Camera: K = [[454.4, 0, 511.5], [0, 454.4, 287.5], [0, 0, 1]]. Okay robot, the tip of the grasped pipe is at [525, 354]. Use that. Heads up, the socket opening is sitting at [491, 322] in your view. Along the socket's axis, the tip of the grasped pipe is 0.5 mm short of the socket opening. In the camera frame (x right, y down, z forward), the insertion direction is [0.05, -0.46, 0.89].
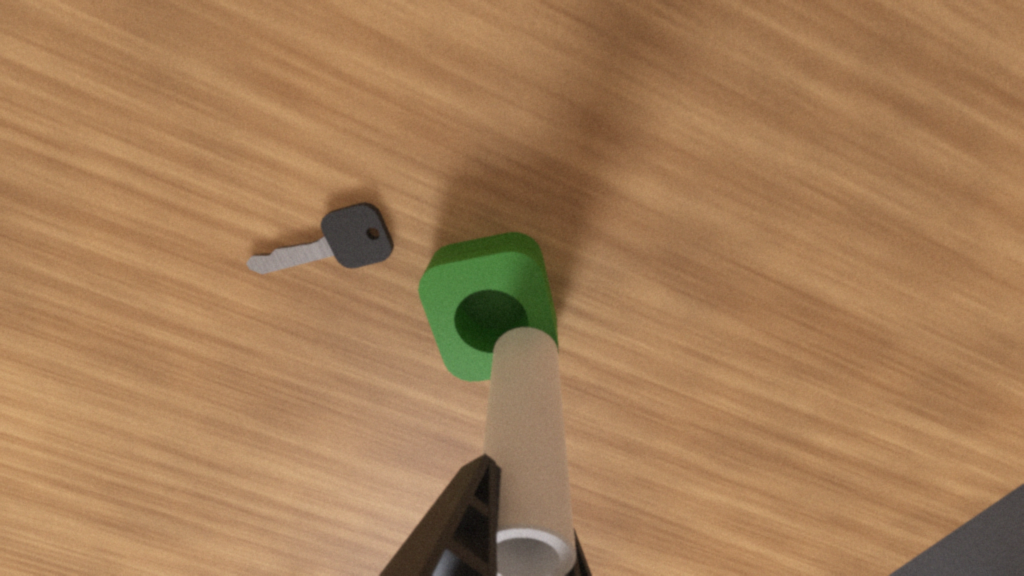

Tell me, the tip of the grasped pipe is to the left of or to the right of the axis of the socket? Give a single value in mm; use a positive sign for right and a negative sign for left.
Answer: 11.0
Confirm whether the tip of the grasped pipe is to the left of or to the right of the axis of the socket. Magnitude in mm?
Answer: right, 11.0 mm
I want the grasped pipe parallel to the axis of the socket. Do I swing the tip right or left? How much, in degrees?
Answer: right, 1 degree
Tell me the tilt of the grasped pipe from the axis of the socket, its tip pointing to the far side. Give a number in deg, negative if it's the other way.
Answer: -1
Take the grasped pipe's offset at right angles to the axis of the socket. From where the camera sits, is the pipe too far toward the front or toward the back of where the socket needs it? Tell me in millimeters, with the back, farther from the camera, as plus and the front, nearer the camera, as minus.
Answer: +9.4 mm
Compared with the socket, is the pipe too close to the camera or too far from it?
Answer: Too far
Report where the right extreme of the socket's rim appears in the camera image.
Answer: [528, 326]
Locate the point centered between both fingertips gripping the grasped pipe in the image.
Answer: [520, 498]
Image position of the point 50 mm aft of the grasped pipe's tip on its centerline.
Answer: [523, 506]
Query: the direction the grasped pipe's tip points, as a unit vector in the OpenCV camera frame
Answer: [0.03, -0.48, 0.87]
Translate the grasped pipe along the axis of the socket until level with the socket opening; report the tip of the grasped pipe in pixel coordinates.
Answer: [525, 353]
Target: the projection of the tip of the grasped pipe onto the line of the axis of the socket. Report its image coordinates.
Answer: [491, 323]
